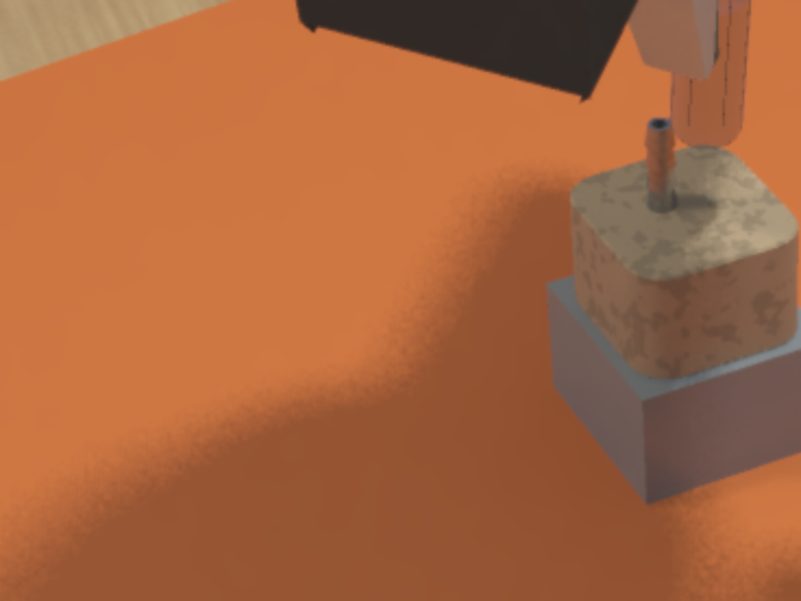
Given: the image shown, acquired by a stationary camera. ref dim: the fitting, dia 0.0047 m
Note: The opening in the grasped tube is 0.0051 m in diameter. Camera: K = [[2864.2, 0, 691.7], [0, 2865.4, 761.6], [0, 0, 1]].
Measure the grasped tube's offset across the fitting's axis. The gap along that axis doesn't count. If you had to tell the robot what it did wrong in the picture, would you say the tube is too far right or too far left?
I'd say it's too far right.
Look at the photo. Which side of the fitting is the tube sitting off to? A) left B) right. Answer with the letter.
B
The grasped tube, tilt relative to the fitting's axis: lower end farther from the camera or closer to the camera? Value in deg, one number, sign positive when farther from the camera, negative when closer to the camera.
17
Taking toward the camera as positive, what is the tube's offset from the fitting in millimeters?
3 mm
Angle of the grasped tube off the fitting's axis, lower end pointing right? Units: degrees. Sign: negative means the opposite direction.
-3
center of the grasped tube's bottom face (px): (706, 122)
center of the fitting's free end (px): (659, 123)
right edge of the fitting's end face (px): (672, 123)
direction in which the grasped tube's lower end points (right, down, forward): [-0.03, 0.48, 0.88]
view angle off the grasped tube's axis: 41 degrees
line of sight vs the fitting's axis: 58 degrees
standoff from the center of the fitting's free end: 2 mm
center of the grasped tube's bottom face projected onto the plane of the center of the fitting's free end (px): (706, 132)
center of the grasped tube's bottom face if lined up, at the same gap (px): (659, 114)
